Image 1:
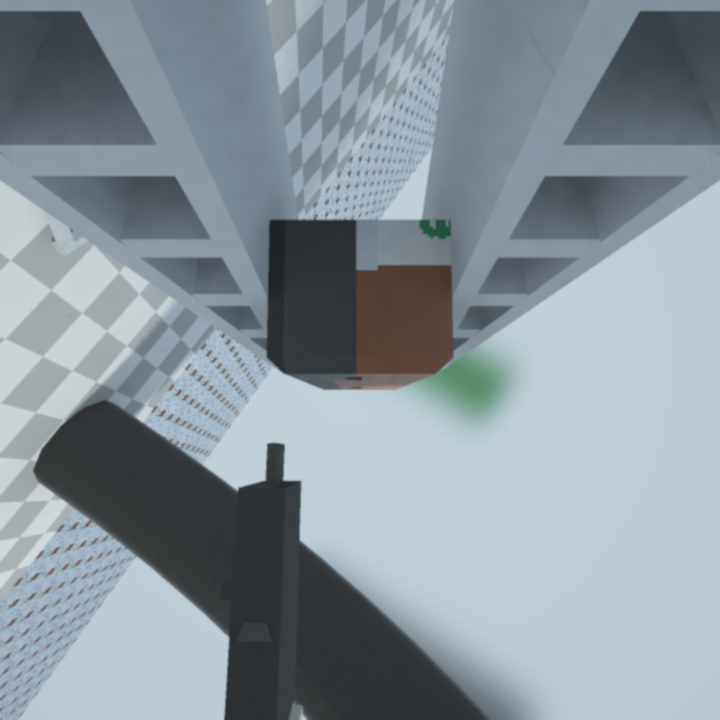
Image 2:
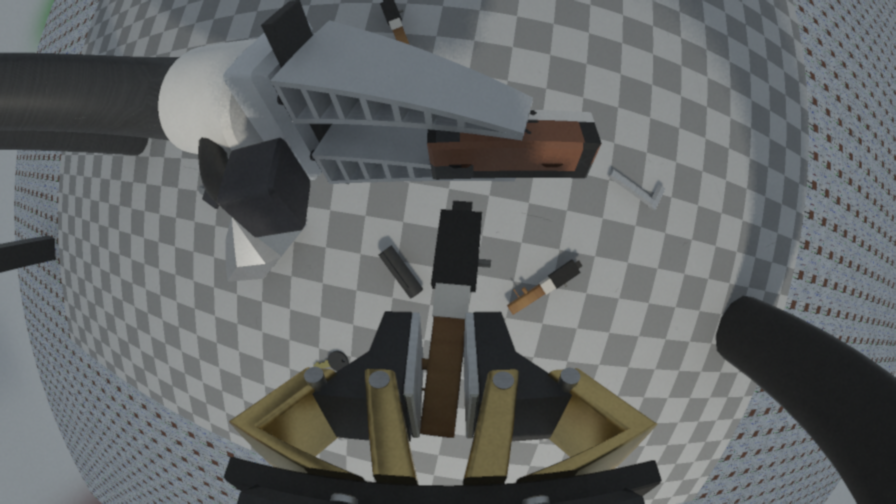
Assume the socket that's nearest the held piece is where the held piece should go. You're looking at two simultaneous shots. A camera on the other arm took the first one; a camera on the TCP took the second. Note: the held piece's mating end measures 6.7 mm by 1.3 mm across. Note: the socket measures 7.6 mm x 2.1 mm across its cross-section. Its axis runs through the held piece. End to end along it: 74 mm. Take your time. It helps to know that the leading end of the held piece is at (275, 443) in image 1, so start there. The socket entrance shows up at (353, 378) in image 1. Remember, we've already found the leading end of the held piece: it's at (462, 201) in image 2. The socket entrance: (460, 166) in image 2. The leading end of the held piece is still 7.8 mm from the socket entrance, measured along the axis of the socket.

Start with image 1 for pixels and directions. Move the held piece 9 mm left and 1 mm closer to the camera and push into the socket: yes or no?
No. That move goes the wrong way. Tilt the held piece's rear end 6.2° farther from the camera, pivoting on its tip. Shift the held piece 9 mm right and 1 mm closer to the camera. Then slide it straight in.
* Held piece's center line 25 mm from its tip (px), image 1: (265, 674)
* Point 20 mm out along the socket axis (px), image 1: (353, 548)
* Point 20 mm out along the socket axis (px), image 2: (461, 219)
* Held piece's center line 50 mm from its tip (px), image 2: (446, 353)
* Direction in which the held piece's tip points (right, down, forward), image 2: [0.11, -0.91, 0.39]
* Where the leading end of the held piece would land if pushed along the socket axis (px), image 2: (462, 183)
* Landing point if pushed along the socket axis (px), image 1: (276, 378)

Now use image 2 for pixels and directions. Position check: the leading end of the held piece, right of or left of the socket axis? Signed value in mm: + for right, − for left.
1

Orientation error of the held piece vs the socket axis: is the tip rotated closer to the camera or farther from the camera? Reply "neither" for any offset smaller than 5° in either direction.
neither
